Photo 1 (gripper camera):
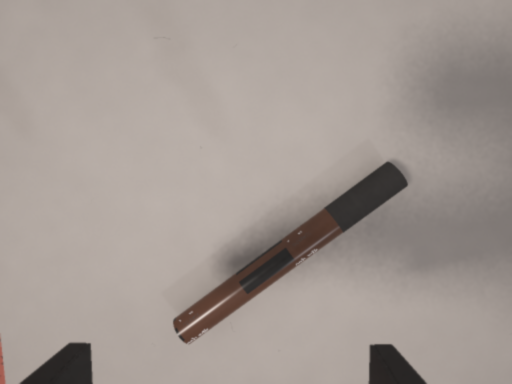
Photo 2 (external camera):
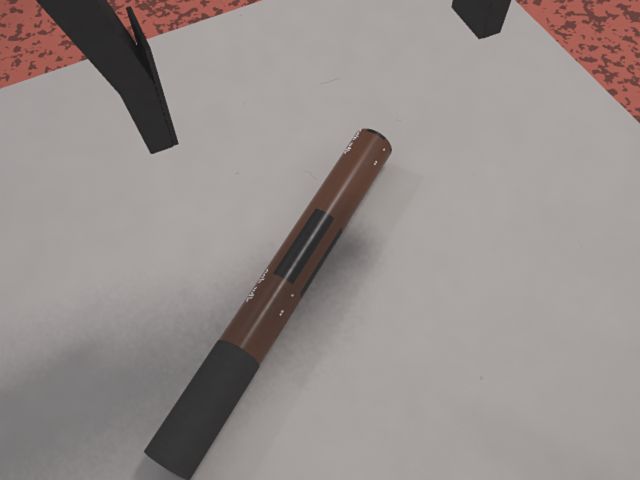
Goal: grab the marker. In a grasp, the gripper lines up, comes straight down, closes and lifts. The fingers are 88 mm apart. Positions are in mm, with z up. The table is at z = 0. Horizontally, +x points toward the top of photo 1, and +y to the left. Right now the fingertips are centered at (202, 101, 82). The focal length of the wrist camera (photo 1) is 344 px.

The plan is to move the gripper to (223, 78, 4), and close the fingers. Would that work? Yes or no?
Yes
